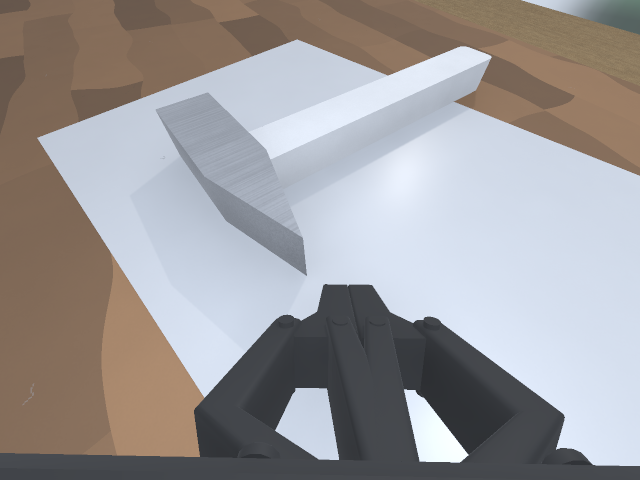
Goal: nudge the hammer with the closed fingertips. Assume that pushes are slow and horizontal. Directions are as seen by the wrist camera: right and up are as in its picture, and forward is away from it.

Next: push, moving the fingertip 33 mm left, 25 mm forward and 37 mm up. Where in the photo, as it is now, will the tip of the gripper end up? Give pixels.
(275, 218)

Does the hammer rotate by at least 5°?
Yes
